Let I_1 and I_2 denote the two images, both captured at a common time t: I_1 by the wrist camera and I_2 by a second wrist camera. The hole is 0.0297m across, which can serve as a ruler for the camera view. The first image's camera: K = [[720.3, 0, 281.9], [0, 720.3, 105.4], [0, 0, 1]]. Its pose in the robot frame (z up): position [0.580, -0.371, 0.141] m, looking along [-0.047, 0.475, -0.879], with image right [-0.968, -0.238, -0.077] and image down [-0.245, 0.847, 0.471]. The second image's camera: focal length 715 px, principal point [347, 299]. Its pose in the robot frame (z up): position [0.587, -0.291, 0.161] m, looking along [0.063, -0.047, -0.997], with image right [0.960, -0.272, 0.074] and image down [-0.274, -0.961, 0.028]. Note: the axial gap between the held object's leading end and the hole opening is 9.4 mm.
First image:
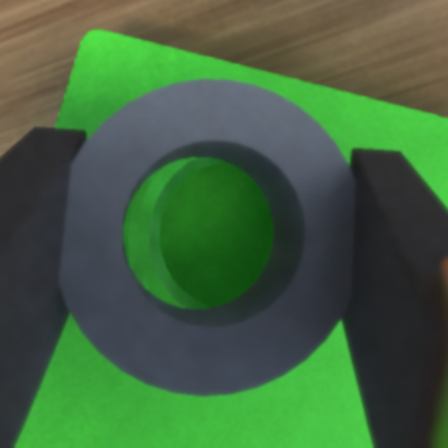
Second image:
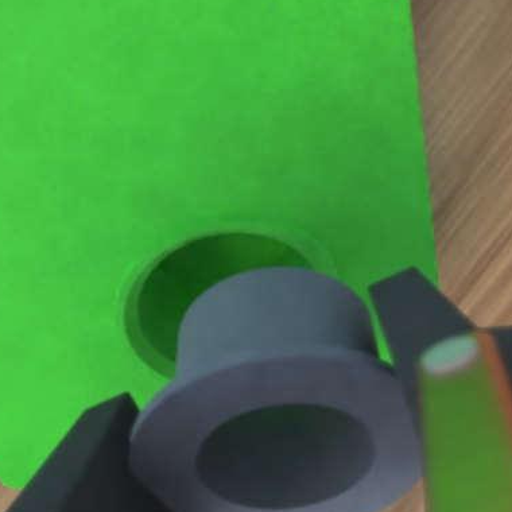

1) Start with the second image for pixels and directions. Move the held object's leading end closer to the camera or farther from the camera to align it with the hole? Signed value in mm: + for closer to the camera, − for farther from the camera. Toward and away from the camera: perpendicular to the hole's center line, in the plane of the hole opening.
-2
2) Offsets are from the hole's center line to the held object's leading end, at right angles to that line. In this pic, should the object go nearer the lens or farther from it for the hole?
Farther
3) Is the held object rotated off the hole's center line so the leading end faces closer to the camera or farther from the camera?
Closer
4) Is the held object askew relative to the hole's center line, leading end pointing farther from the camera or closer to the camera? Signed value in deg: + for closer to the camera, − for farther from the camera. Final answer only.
+2
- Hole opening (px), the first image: [237, 233]
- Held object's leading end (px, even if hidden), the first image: [200, 231]
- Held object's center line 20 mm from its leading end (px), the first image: [214, 231]
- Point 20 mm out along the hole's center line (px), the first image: [242, 233]
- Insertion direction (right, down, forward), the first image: [-0.09, 0.18, 0.98]
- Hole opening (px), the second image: [233, 316]
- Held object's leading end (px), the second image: [277, 340]
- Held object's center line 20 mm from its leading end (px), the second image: [286, 451]
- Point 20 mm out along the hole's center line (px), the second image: [250, 410]
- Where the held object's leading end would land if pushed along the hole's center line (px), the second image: [268, 301]
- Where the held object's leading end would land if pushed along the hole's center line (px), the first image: [201, 232]
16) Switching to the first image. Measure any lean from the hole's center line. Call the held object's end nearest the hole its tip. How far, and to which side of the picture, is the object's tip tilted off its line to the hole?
6° to the left
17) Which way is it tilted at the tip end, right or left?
left
